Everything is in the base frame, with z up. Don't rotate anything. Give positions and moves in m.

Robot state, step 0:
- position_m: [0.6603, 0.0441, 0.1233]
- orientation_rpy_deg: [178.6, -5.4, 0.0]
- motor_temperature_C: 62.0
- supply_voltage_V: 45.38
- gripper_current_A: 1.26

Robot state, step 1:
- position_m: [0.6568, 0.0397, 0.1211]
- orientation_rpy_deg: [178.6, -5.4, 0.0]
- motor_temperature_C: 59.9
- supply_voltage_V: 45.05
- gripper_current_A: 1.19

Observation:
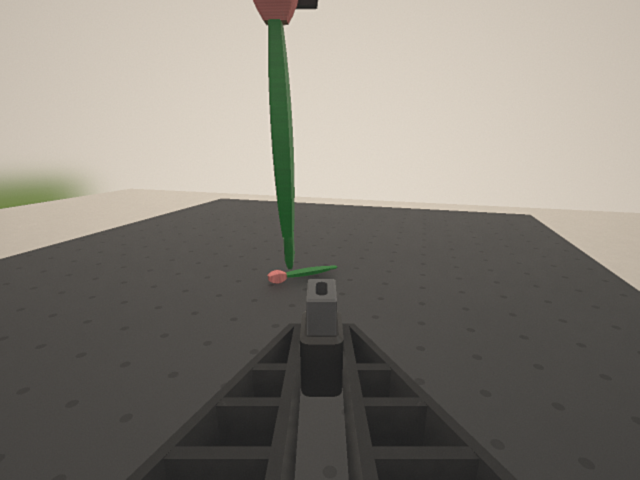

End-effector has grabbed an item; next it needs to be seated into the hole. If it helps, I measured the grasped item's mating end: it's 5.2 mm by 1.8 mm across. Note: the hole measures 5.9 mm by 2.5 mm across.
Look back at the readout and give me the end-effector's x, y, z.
[0.6568, 0.0397, 0.1211]
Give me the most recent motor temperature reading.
59.9 C
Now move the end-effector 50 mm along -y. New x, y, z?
[0.6568, -0.0103, 0.1211]
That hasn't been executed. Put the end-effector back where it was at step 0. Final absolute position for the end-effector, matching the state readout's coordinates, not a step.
[0.6603, 0.0441, 0.1233]
